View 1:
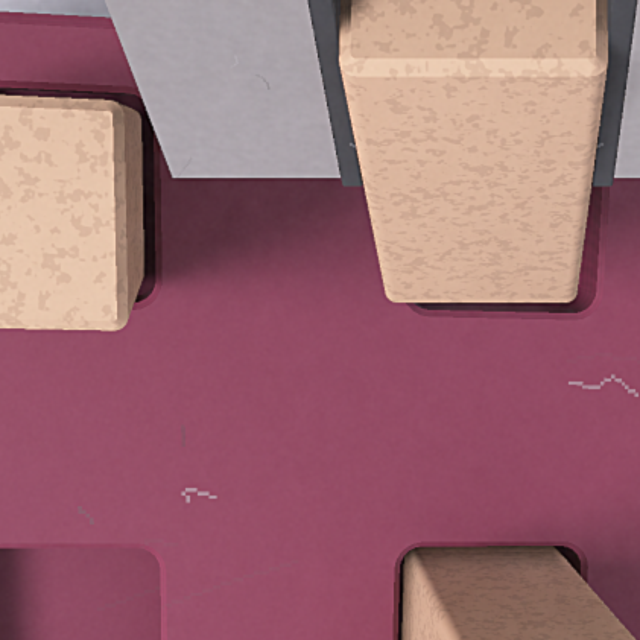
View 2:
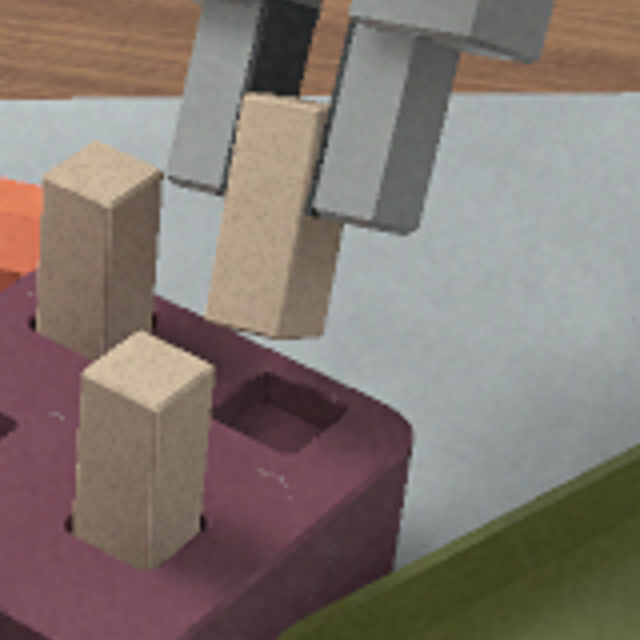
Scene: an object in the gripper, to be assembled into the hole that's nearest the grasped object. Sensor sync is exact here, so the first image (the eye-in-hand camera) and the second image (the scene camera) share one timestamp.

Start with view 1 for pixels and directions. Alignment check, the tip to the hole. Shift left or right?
Right
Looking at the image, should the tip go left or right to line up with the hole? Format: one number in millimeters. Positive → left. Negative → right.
-4.5
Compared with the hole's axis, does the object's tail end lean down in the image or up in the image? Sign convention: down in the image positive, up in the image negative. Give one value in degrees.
-26
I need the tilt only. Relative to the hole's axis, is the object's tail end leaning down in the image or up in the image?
Up
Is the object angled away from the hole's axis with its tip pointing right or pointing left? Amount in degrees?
Right, 9°
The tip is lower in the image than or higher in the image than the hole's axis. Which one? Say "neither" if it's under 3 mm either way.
neither
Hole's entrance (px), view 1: [506, 213]
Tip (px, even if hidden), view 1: [481, 215]
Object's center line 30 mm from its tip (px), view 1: [475, 5]
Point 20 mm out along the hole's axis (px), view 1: [557, 226]
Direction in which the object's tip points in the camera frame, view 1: [0.00, 0.17, 0.98]
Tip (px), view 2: [263, 330]
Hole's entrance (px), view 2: [277, 410]
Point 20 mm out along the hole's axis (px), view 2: [289, 308]
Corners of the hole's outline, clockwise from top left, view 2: [205, 413], [265, 367], [349, 407], [290, 455]
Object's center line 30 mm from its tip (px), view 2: [297, 140]
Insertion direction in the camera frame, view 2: [-0.02, 0.74, 0.67]
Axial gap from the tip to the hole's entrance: 13.5 mm
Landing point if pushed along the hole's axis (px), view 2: [256, 398]
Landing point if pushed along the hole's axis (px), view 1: [454, 207]
